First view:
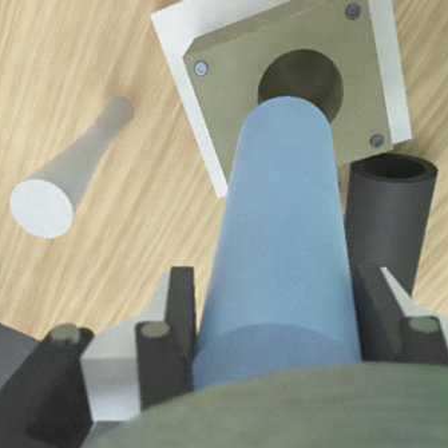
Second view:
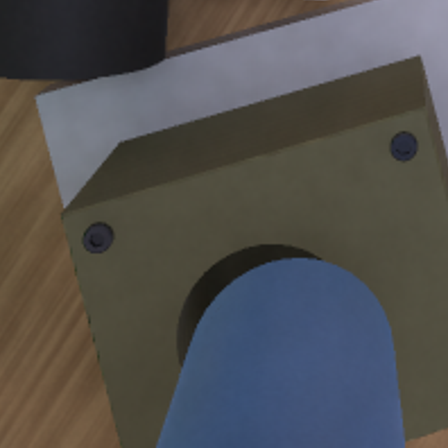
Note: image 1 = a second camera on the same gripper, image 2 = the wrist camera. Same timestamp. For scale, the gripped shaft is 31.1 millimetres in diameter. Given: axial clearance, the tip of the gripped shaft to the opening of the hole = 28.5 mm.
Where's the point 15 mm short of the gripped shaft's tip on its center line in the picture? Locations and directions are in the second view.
(287, 408)
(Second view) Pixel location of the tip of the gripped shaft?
(291, 363)
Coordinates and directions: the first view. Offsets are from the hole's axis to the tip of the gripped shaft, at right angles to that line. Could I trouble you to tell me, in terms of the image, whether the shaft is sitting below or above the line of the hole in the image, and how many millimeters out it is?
Below, 8.7 mm
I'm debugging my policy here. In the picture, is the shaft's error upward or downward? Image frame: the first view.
Downward
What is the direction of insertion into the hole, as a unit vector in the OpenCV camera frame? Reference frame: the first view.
[0.08, -0.58, 0.81]
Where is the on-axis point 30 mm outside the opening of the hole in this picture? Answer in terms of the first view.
(305, 119)
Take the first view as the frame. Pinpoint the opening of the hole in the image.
(300, 95)
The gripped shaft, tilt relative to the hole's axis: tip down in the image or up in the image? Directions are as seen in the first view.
up
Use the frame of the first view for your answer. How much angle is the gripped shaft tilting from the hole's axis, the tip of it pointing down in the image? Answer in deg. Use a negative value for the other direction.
-5
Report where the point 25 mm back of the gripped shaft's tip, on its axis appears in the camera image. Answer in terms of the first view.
(283, 177)
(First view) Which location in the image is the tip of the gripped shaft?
(284, 144)
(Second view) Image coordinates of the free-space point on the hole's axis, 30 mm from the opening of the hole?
(245, 426)
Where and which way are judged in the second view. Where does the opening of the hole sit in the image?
(267, 334)
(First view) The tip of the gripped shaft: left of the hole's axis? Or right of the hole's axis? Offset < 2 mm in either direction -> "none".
left
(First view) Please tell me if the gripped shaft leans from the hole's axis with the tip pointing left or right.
right
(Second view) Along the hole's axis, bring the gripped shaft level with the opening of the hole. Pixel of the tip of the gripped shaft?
(306, 285)
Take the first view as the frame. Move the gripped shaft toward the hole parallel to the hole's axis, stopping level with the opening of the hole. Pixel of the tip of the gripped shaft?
(282, 119)
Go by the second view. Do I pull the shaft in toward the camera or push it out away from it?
Push it out away from the camera, 9.4 mm.
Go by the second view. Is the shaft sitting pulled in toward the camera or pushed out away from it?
Pulled in toward the camera, 9.4 mm.
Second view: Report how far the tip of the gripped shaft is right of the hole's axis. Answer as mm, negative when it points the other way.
4.8
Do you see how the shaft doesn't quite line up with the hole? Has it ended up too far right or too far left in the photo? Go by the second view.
It's ended up too far right.
